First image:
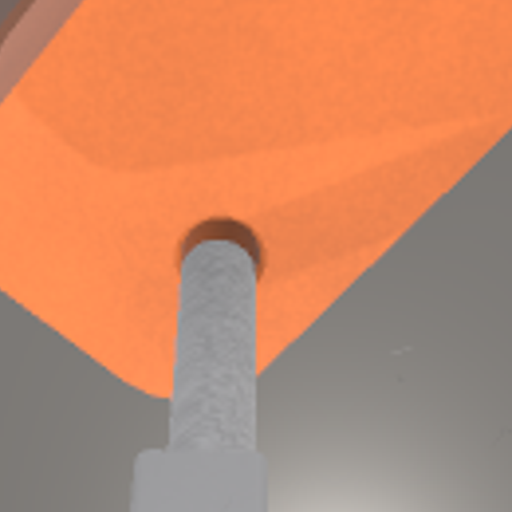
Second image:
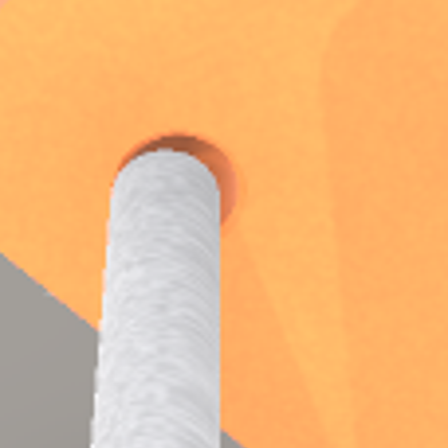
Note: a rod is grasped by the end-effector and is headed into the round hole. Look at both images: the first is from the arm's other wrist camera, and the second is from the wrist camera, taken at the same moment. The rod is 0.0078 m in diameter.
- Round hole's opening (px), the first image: [220, 258]
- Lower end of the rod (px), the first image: [218, 274]
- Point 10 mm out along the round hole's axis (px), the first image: [218, 303]
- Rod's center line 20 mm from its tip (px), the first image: [214, 371]
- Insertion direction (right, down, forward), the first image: [0.03, -0.64, 0.77]
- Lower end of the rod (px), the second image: [165, 200]
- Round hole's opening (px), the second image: [179, 192]
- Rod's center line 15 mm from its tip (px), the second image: [161, 305]
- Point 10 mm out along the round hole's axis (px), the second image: [177, 259]
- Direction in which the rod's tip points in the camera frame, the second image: [0.03, -0.64, 0.77]
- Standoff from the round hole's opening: 2 mm
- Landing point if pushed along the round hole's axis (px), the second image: [165, 189]
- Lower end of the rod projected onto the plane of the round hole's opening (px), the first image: [218, 266]
